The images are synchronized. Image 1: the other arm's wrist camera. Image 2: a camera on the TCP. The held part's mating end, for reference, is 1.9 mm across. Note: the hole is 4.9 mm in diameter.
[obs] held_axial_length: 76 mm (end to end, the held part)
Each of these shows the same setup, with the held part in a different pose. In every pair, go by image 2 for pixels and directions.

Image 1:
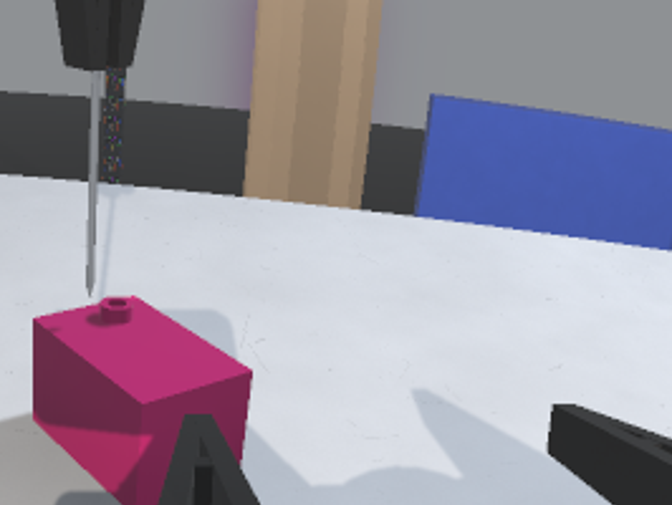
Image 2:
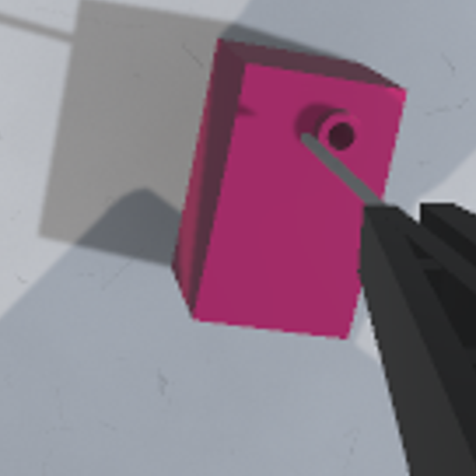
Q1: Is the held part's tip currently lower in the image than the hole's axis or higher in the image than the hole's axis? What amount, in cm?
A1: 0.1 cm higher
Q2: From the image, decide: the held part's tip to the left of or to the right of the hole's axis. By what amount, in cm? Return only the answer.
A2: 0.8 cm left
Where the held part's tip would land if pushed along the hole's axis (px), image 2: (298, 130)

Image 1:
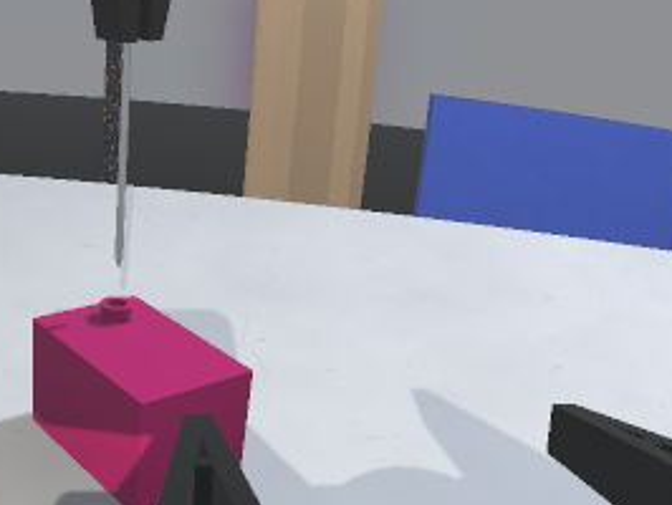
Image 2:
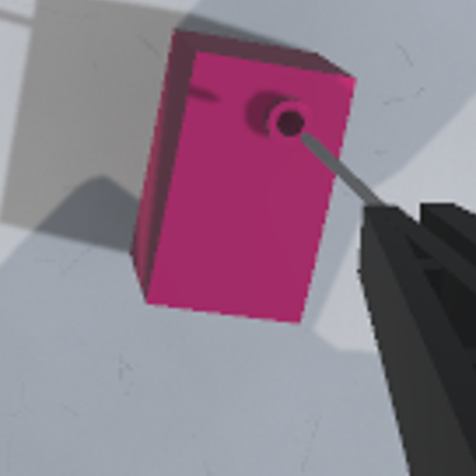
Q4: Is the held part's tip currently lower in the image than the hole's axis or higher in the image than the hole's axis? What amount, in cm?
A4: 0.0 cm
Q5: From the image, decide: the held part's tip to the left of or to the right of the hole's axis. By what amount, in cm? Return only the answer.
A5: 0.0 cm
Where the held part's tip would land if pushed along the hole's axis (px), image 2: (290, 123)

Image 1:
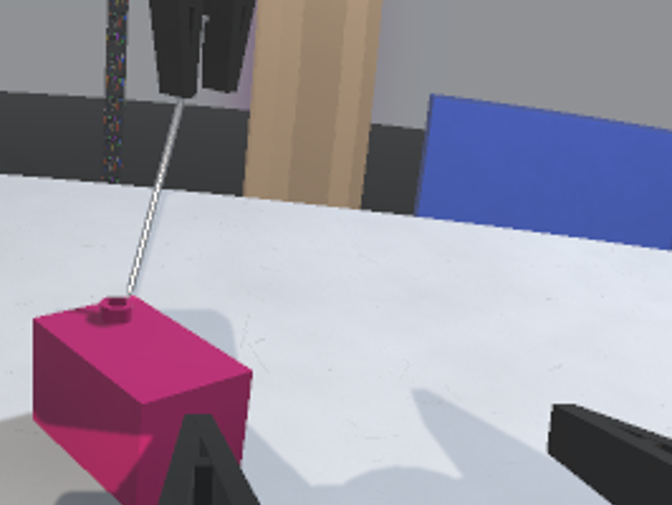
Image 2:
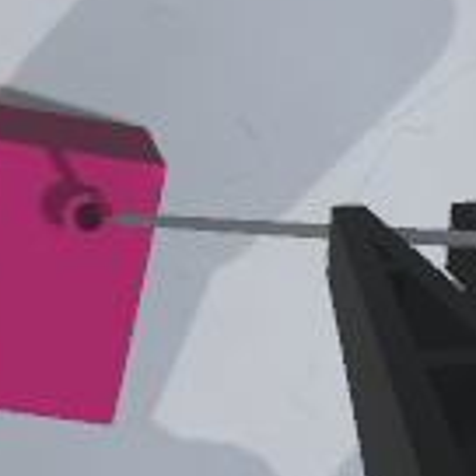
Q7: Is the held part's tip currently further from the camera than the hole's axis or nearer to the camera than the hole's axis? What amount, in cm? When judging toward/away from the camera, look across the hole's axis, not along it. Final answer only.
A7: 0.1 cm further
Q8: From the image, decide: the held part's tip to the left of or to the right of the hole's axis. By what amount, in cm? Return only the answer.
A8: 0.3 cm right
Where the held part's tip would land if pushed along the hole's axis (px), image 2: (110, 217)

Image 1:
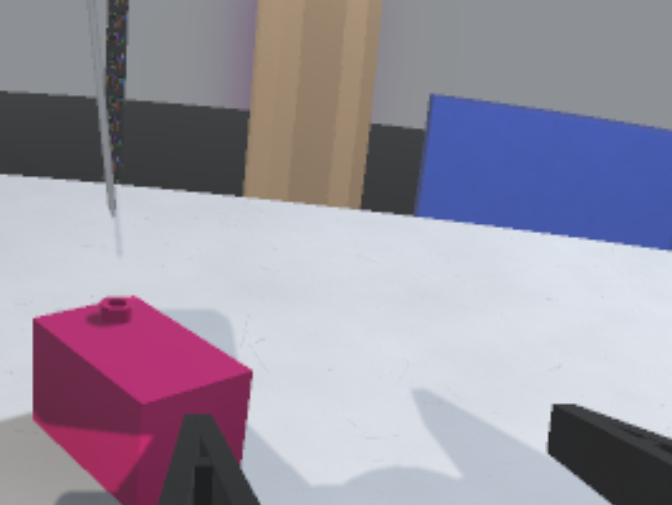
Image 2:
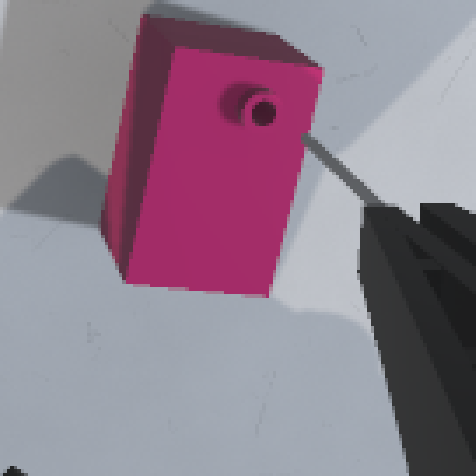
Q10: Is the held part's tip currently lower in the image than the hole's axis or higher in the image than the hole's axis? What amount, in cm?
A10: 0.2 cm higher
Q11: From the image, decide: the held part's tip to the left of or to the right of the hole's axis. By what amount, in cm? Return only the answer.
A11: 0.0 cm
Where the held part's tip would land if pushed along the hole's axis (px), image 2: (264, 100)
